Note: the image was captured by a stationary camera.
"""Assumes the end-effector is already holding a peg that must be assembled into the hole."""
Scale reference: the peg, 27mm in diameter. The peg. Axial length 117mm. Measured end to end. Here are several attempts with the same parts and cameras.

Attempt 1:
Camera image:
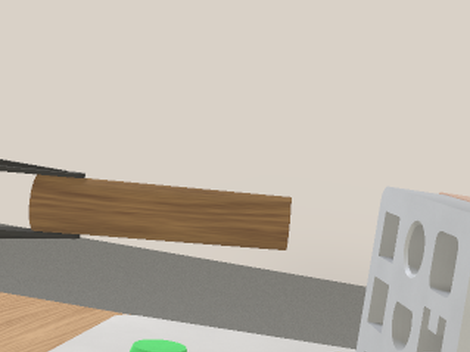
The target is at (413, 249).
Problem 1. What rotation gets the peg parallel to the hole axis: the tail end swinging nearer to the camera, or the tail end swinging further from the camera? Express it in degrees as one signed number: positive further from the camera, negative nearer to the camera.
-10.1
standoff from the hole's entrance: 69.5 mm

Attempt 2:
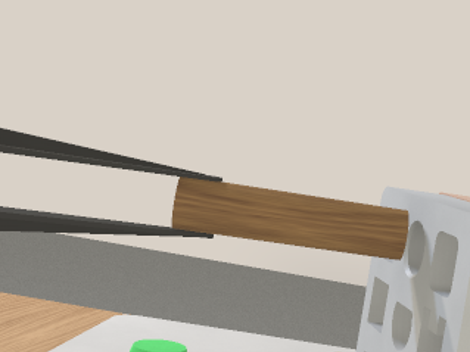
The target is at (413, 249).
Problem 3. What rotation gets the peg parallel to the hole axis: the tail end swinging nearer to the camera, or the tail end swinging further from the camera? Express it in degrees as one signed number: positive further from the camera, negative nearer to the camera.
-10.9
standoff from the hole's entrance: 7.2 mm

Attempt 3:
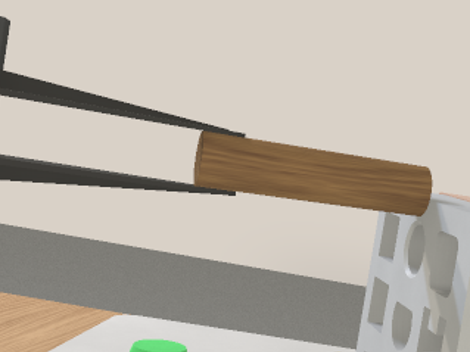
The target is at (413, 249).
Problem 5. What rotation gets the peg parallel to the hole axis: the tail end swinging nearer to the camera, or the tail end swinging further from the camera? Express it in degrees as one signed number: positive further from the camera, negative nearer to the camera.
0.0
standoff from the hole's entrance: 0.1 mm

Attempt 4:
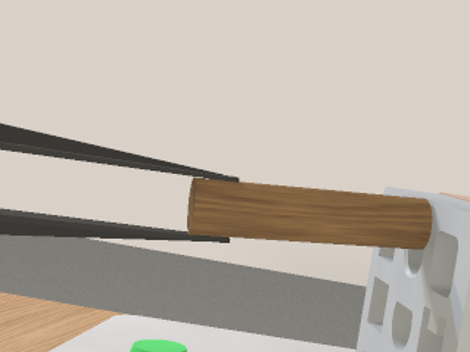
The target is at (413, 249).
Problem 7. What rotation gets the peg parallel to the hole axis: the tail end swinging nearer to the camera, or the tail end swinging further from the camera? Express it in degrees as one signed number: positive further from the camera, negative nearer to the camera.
-0.2
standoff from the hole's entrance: 1.7 mm

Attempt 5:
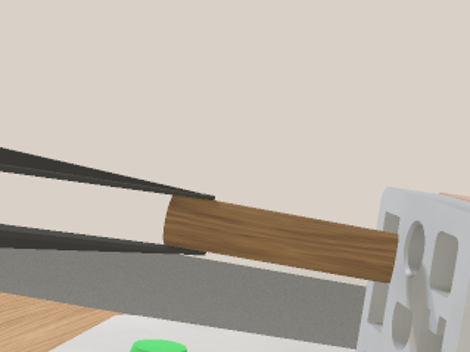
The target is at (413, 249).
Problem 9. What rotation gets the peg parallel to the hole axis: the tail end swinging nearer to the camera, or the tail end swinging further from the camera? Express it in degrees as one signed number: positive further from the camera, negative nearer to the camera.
-15.5
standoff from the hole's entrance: 10.5 mm

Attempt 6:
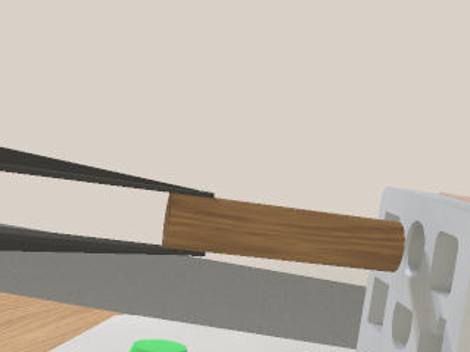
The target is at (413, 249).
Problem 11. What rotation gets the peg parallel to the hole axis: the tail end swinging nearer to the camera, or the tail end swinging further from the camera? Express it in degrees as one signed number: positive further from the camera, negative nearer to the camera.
0.0
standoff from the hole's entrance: 10.4 mm

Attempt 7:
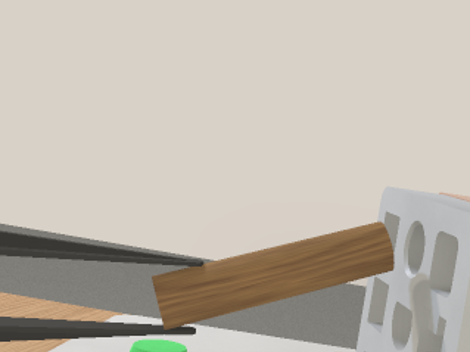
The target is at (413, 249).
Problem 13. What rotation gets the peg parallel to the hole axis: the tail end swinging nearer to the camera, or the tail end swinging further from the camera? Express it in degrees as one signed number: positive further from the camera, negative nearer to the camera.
-3.8
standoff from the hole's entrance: 16.0 mm

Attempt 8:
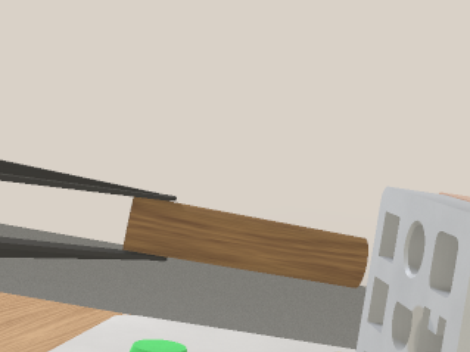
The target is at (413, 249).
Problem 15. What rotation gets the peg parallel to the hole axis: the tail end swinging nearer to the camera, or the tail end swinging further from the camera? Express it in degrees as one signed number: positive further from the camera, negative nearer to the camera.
-1.6
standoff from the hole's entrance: 27.1 mm
